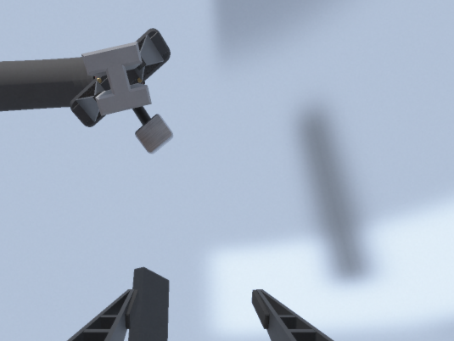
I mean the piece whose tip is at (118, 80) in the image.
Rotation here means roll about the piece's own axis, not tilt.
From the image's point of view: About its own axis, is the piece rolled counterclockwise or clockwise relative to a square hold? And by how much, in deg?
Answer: Clockwise, 25°
